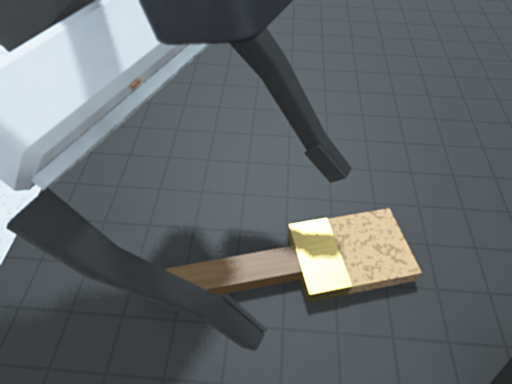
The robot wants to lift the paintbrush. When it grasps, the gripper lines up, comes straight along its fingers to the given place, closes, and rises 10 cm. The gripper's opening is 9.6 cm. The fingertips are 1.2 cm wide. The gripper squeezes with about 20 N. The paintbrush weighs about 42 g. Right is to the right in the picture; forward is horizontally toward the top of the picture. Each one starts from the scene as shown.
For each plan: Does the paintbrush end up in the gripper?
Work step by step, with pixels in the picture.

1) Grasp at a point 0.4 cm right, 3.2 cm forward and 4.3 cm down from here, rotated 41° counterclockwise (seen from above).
Open fingertips: [280, 178] and [321, 303]
Their height above the table: 1.0 cm
Way in: clear.
The fingers overlap it by 1.1 cm from their tips.
Width at the pads: 4.7 cm
Once gripped, the pads press on it head-on.
Weight: about 42 g
Center of mass: [307, 260]
The pads can hold that.
Answer: Yes.

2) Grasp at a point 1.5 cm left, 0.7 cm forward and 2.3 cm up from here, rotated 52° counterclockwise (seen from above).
Open fingertips: [239, 142] and [325, 299]
Their height above the table: 7.6 cm
Way in: clear.
Between the pads: nothing. They close 7.7 cm to the side of it.
Answer: No.

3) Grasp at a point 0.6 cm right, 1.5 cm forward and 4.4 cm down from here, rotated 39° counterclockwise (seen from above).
Open fingertips: [287, 197] and [325, 335]
Their height above the table: 0.9 cm
Way in: clear.
The fingers overlap it by 1.2 cm from their tips.
Width at the pads: 4.8 cm
Once gripped, the pads press on it head-on.
Weight: about 42 g
Center of mass: [307, 260]
The pads can hold that.
Answer: Yes.

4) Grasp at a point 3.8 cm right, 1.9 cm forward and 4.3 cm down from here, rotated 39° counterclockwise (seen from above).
Open fingertips: [331, 192] and [382, 326]
Their height above the table: 1.0 cm
Way in: clear.
The fingers overlap it by 1.2 cm from their tips.
Width at the pads: 4.8 cm
Once gripped, the pads press on it head-on.
Weight: about 42 g
Center of mass: [307, 260]
The pads can hold that.
Answer: Yes.

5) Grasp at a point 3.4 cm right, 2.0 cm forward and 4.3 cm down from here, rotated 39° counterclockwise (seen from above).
Open fingertips: [325, 191] and [374, 325]
Their height above the table: 1.0 cm
Way in: clear.
The fingers overlap it by 1.2 cm from their tips.
Width at the pads: 4.8 cm
Once gripped, the pads press on it head-on.
Weight: about 42 g
Center of mass: [307, 260]
The pads can hold that.
Answer: Yes.

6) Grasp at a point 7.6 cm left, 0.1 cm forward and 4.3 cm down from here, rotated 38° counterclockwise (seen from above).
Open fingertips: [169, 212] and [173, 361]
Their height above the table: 1.0 cm
Way in: clear.
The fingers overlap it by 0.9 cm from their tips.
Width at the pads: 1.7 cm
Once gripped, the pads press on it head-on.
Weight: about 42 g
Center of mass: [307, 260]
The pads can hold that.
Answer: Yes.
